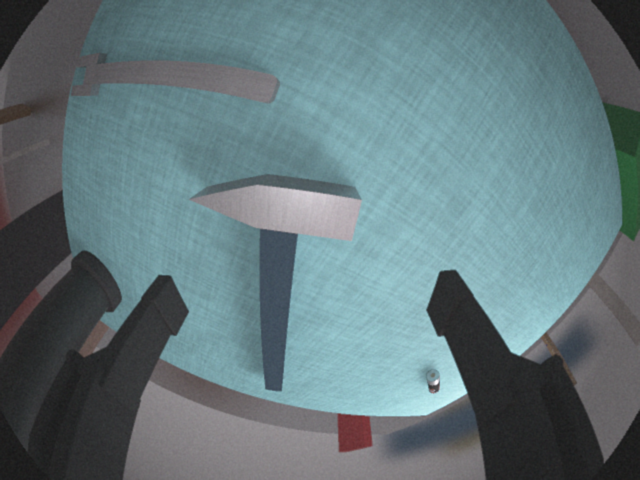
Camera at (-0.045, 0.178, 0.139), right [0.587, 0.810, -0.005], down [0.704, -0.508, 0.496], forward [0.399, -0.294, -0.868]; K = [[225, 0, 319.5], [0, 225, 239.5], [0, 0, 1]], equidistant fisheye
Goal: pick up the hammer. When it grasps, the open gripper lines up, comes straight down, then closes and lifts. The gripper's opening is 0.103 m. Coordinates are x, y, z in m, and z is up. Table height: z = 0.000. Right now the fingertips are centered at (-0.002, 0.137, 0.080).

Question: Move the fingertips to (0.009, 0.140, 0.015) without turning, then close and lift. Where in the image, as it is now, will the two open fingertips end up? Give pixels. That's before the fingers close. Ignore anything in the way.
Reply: (243, 235) and (401, 231)

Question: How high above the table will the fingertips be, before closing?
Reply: 0.015 m

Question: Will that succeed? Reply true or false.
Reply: true

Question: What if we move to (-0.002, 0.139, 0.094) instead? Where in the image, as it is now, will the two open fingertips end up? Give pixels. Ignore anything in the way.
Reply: (169, 315) and (449, 314)

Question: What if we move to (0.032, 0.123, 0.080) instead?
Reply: (221, 345) and (424, 341)

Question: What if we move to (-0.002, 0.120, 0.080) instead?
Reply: (166, 307) and (393, 312)

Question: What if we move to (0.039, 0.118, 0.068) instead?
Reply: (231, 337) and (412, 334)

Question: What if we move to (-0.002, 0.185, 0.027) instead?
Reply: (281, 187) and (461, 188)

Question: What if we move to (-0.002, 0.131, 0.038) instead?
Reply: (210, 248) and (392, 243)

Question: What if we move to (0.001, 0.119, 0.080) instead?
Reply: (169, 311) and (394, 315)

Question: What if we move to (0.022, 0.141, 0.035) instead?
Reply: (250, 265) and (421, 259)
